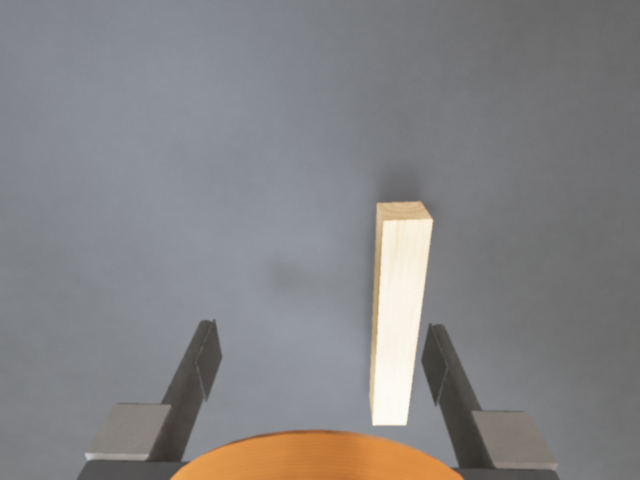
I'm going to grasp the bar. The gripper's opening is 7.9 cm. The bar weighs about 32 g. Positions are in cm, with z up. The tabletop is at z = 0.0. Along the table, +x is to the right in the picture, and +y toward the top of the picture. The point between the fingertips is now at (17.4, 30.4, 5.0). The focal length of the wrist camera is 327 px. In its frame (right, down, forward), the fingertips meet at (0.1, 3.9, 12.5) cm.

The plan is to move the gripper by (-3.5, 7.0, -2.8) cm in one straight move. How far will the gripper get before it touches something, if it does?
All the way

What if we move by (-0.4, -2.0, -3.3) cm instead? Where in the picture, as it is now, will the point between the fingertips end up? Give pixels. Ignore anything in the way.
(313, 320)

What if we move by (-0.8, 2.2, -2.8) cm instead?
(303, 253)

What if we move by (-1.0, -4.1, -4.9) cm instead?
(304, 328)

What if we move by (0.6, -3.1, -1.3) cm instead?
(334, 367)

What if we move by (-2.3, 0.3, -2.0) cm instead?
(268, 300)

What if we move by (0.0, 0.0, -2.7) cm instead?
(322, 296)
